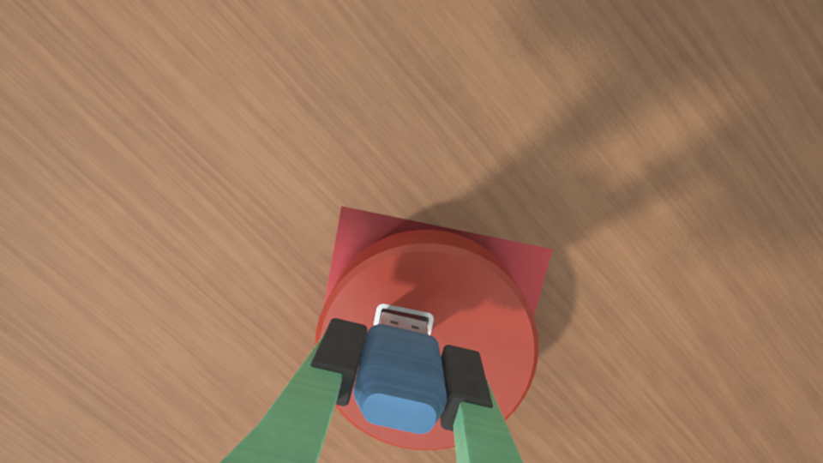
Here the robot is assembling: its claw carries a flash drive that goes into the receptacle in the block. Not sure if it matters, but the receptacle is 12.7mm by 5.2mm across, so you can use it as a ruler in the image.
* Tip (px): (402, 324)
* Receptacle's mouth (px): (403, 321)
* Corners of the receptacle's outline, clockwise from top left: (381, 307), (429, 317), (425, 335), (377, 326)
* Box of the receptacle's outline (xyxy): [377, 307, 429, 335]
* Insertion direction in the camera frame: [0.01, -0.21, 0.98]
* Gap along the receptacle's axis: 1.3 mm
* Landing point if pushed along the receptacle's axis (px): (403, 322)

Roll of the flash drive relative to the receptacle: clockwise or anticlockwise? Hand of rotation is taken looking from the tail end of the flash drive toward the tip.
Clockwise

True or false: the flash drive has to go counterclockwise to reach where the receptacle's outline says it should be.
True.

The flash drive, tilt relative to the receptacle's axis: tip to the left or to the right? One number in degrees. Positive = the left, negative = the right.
+1

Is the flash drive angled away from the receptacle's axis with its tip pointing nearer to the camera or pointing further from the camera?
Further

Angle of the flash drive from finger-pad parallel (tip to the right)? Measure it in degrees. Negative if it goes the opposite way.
-1

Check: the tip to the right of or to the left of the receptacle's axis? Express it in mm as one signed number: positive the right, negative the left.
-0.1
